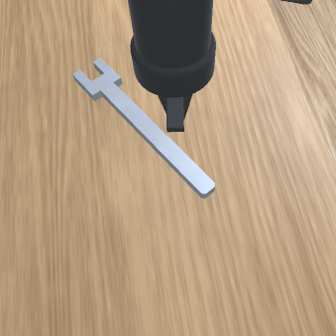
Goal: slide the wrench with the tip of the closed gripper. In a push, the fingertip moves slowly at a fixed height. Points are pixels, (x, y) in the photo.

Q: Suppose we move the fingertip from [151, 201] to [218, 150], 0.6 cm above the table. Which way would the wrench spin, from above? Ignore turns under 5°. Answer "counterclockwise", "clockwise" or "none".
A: counterclockwise
